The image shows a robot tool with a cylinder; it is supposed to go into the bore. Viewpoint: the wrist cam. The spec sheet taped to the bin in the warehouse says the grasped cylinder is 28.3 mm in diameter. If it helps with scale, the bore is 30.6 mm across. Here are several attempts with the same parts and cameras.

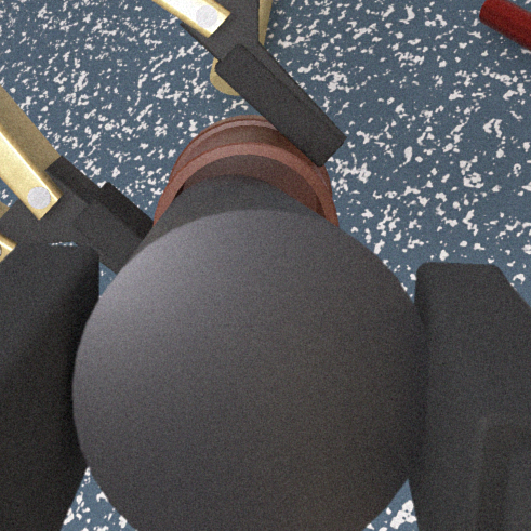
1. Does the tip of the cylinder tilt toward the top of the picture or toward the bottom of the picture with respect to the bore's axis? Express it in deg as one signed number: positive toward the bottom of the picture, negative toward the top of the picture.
6
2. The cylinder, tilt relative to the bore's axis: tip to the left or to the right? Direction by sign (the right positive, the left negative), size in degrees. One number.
-3
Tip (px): (232,254)
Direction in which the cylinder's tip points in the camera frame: [-0.10, 0.00, 1.00]

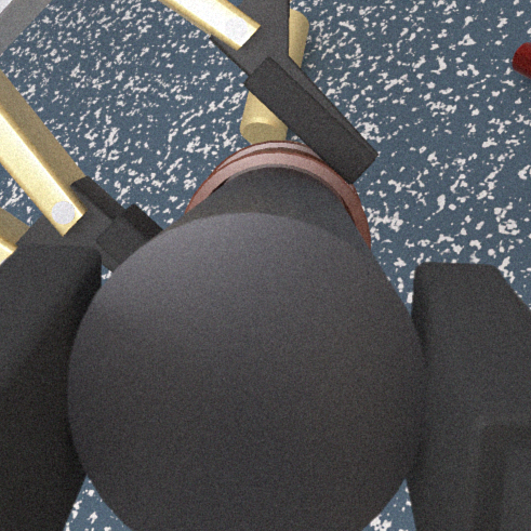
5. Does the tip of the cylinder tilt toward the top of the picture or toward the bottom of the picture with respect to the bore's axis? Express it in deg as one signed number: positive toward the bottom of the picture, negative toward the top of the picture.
0
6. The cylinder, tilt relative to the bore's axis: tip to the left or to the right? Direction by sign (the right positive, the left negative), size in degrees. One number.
0
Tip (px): (274,247)
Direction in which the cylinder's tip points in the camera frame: [-0.01, -0.01, 1.00]

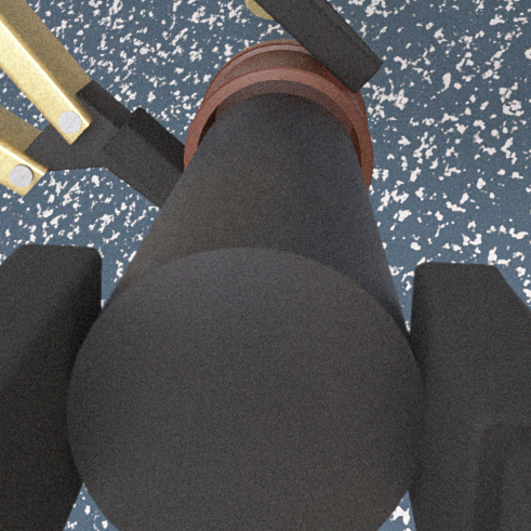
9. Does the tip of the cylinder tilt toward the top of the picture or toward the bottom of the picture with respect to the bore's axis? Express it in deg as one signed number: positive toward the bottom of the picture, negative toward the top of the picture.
0
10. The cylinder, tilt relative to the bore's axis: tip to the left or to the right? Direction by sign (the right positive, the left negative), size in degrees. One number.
0
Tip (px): (277,172)
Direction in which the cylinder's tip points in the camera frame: [0.00, -0.18, 0.98]

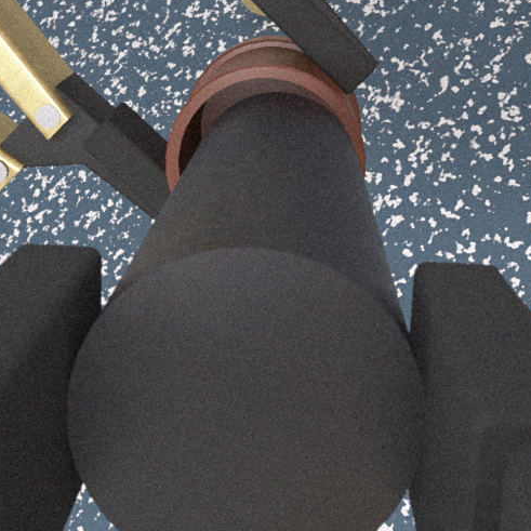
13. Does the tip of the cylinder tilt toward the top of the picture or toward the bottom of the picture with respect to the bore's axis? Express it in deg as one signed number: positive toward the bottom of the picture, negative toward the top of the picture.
0
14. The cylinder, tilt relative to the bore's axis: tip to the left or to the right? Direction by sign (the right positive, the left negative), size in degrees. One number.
0
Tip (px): (277,172)
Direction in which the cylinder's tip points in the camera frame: [0.00, -0.18, 0.98]

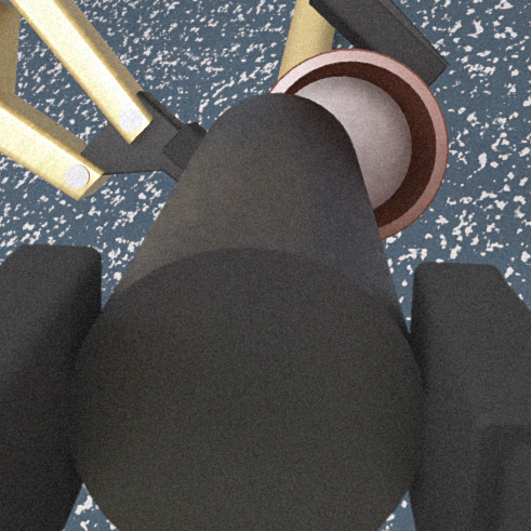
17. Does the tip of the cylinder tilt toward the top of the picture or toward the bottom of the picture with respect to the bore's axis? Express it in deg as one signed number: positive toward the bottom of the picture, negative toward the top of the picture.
-11
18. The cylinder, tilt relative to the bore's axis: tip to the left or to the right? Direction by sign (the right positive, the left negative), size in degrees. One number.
0
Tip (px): (277,172)
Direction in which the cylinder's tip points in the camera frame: [0.00, -0.18, 0.98]

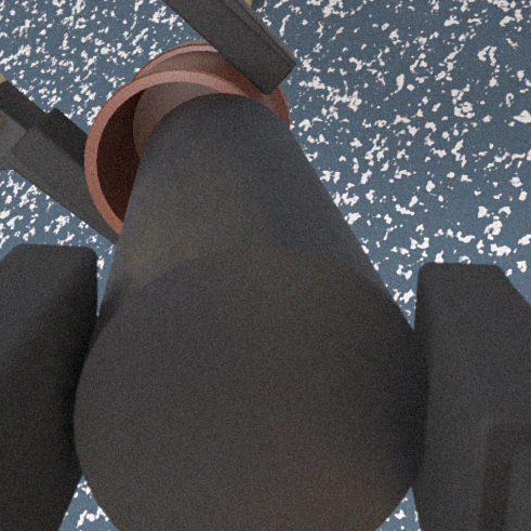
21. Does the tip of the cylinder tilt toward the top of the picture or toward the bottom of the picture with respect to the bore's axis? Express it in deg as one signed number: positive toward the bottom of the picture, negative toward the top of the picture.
0
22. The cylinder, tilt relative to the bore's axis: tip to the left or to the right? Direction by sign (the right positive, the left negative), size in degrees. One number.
-7
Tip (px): (221,173)
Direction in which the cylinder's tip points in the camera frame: [-0.12, -0.18, 0.98]

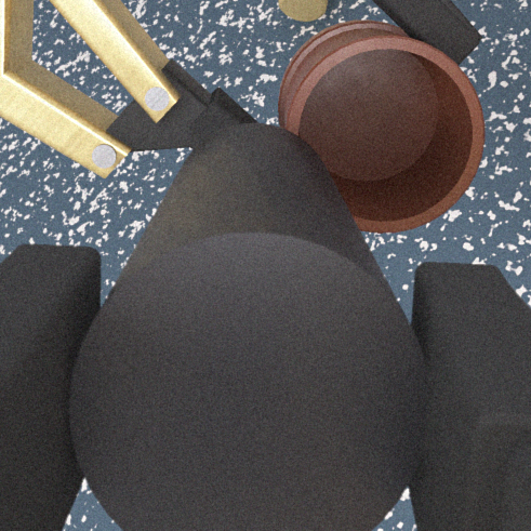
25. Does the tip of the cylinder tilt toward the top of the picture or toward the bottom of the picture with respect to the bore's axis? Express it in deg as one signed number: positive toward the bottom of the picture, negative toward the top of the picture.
2
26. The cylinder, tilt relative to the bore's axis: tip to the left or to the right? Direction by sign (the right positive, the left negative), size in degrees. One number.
-2
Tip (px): (253,202)
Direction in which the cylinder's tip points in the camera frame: [-0.05, -0.11, 0.99]

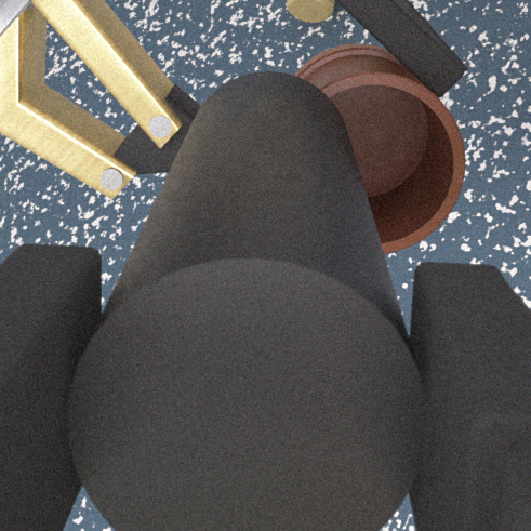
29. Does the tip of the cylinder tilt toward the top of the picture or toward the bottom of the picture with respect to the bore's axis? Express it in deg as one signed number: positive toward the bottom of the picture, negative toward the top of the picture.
-3
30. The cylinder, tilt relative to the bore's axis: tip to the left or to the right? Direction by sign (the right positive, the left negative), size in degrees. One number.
-1
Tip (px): (268,151)
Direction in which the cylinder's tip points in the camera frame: [-0.02, -0.23, 0.97]
